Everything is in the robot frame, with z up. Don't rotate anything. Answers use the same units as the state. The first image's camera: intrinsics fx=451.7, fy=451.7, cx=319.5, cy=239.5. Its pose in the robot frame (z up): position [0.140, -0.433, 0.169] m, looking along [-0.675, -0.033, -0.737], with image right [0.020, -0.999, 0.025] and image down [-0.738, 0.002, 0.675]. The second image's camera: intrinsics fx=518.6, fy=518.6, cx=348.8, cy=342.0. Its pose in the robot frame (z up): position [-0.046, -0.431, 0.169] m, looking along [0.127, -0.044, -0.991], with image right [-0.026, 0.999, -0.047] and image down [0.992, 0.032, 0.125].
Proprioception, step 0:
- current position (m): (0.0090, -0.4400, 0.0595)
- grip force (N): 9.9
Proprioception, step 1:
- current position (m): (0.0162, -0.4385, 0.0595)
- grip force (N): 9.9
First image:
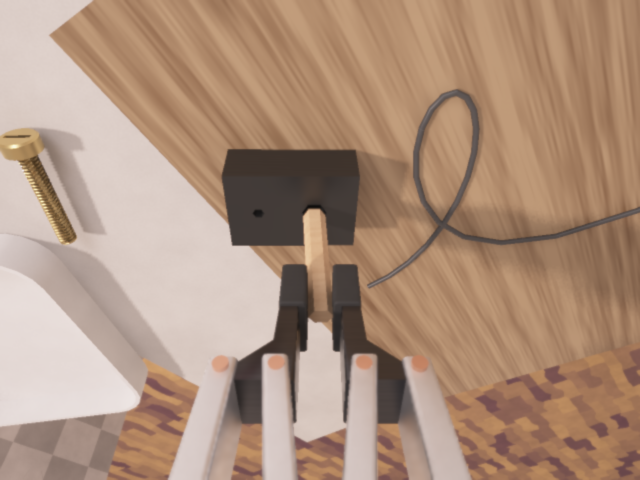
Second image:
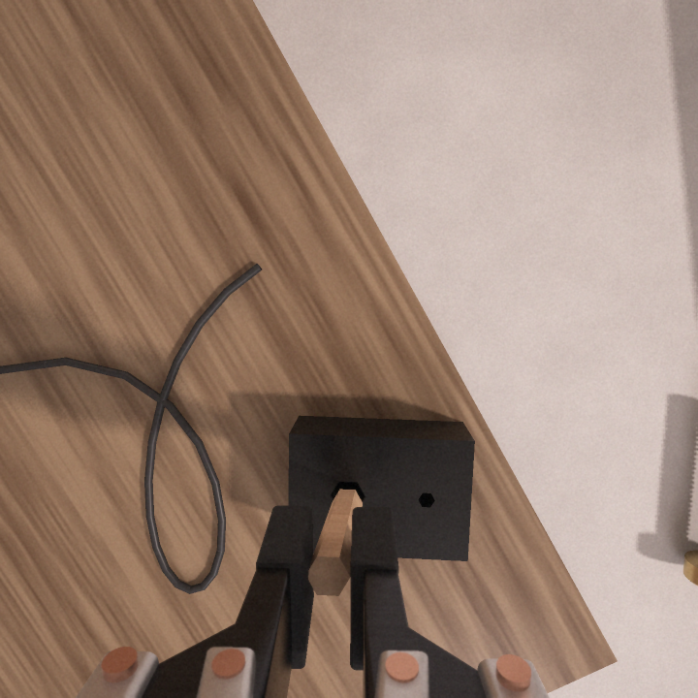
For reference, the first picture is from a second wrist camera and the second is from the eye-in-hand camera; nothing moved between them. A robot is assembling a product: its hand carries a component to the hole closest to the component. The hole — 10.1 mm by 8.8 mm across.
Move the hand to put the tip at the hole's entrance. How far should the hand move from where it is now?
(-0.0007, 0.0000, -0.0026)
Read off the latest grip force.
9.9 N
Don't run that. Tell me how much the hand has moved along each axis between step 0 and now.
(0.0072, 0.0015, 0.0000)
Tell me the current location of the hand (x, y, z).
(0.0162, -0.4385, 0.0595)
